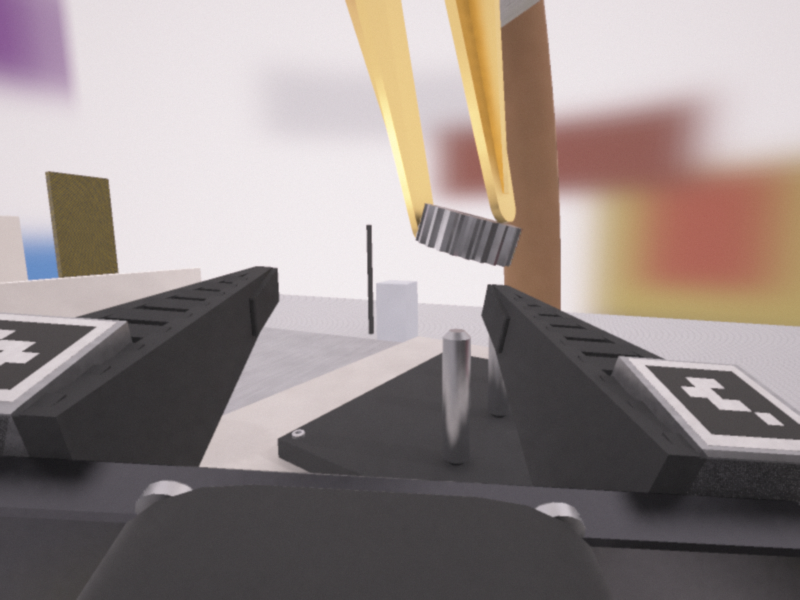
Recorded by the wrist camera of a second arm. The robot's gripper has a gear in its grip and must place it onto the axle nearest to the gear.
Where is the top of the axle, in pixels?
(456, 330)
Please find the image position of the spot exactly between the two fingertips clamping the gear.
(463, 233)
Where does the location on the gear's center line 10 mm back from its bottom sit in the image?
(471, 220)
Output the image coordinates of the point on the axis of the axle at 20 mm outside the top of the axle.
(457, 267)
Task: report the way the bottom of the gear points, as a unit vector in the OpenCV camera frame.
[-0.24, 0.94, 0.26]
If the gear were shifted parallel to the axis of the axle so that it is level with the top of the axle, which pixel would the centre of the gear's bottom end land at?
(461, 330)
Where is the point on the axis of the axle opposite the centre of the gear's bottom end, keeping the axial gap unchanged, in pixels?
(457, 251)
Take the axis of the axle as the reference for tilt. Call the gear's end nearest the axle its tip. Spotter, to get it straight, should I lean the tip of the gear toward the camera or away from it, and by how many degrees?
Toward the camera, 5.3°
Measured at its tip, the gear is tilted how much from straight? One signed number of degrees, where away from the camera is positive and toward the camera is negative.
+5.3°
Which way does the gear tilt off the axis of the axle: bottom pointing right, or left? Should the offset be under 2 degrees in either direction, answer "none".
Left
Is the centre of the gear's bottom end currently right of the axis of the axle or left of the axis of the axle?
Right
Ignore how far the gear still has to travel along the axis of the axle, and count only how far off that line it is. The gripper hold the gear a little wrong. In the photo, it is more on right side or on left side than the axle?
Right side
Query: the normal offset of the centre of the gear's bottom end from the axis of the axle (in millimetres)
1.5 mm
